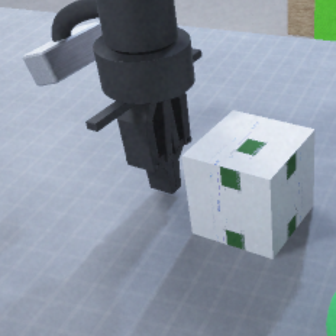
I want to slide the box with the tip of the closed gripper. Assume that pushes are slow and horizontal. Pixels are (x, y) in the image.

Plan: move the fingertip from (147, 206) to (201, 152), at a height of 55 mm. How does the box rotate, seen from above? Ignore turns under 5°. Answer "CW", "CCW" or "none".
CW
